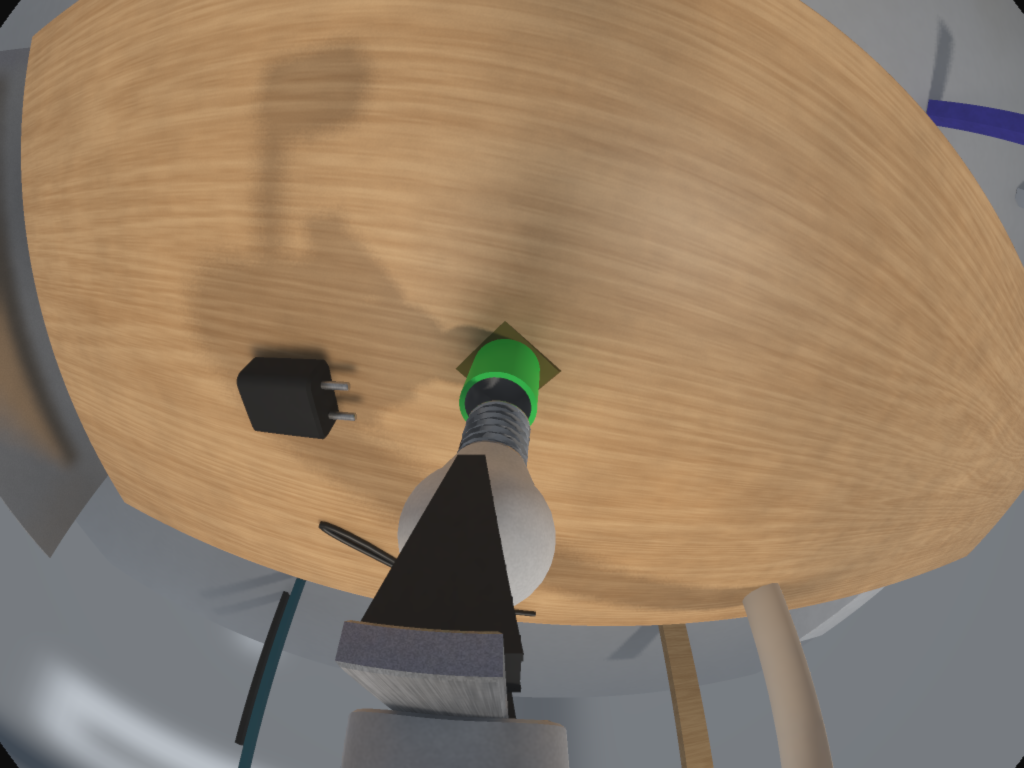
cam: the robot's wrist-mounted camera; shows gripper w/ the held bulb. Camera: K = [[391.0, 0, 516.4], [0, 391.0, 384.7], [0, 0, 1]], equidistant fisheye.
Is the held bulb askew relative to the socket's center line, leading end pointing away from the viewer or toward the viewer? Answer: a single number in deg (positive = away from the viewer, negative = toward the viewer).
-2.1
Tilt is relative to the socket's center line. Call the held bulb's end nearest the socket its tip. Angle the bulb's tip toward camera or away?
away
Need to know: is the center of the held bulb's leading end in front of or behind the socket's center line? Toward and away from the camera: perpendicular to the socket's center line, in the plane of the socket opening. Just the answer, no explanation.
behind
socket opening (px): [497, 406]
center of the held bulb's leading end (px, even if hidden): [498, 425]
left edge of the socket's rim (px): [464, 399]
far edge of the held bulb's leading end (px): [493, 447]
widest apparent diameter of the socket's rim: 67 px
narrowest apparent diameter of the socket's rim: 56 px
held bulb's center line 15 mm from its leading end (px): [493, 450]
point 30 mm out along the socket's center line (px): [487, 453]
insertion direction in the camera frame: [0.08, -0.49, 0.87]
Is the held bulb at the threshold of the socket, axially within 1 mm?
no
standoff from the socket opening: 6.5 mm
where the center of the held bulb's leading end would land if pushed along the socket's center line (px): [500, 416]
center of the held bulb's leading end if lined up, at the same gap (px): [495, 415]
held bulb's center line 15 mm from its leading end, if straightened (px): [493, 449]
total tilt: 2.1°
